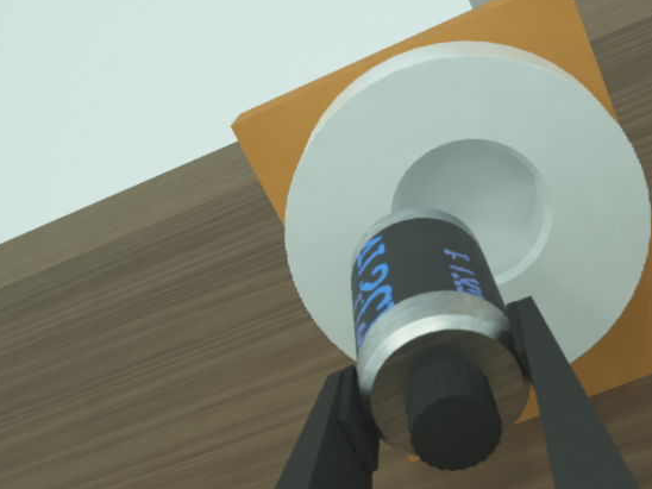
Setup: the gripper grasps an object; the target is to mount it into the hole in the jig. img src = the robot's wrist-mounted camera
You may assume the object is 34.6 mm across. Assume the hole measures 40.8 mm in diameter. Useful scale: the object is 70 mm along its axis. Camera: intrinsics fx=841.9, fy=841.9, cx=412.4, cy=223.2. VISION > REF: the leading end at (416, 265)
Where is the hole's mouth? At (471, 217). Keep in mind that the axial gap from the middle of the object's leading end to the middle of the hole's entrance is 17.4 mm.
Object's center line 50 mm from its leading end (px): (442, 373)
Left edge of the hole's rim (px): (398, 223)
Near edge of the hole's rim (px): (466, 146)
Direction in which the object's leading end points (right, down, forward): [-0.10, -0.40, 0.91]
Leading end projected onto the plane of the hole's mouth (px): (416, 240)
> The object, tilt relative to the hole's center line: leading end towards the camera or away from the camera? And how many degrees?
Towards, 3°
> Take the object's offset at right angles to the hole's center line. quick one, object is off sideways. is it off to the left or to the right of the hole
to the left
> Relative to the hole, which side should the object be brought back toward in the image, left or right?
Right
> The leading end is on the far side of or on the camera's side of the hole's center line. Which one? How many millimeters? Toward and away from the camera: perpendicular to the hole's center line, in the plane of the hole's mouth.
Far side, 5.4 mm
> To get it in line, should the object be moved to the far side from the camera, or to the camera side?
To the camera side, 5.4 mm.
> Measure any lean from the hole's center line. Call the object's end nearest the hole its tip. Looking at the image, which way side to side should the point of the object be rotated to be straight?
Right
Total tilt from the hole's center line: 6°
